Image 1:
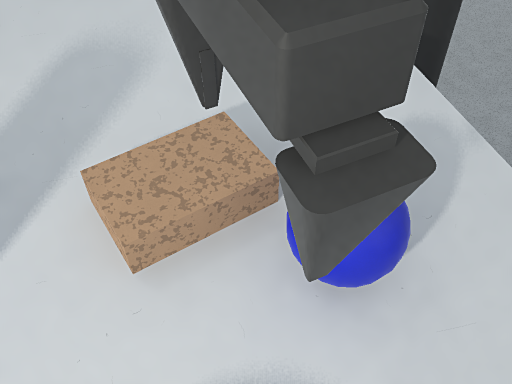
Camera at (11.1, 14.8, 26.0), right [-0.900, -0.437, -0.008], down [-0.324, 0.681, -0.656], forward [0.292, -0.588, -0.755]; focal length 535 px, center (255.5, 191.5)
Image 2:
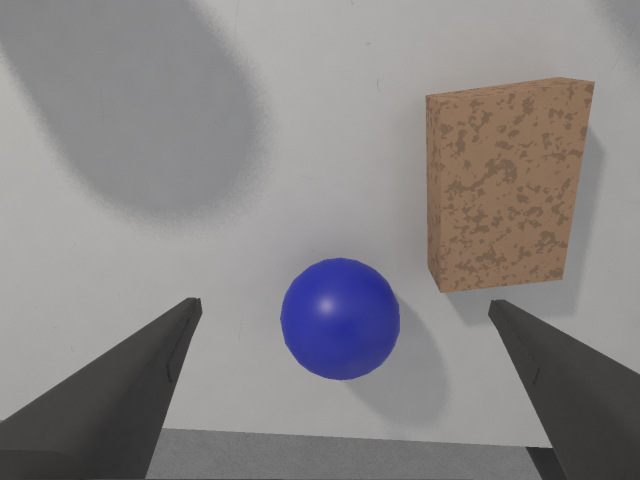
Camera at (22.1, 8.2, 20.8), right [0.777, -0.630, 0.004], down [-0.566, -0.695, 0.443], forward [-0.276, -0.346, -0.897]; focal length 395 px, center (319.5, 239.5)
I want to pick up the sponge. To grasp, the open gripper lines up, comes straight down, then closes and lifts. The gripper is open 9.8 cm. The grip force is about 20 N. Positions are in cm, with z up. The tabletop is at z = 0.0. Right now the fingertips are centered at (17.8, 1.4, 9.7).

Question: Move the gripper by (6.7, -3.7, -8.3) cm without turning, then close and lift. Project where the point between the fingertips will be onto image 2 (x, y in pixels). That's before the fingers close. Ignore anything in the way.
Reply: (482, 189)

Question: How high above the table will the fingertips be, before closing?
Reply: 1.5 cm

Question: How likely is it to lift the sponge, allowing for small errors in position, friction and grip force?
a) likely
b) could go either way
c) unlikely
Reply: a
